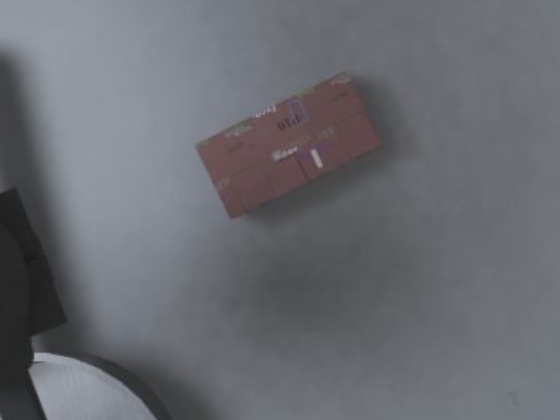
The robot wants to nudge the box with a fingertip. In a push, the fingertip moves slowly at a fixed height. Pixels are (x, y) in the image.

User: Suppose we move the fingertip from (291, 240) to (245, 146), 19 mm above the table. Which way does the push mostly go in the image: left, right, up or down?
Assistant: up

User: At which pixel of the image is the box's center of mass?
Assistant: (290, 145)

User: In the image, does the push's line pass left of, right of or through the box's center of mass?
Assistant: Left of it

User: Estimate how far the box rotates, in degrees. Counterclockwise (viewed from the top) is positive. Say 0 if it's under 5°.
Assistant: -44
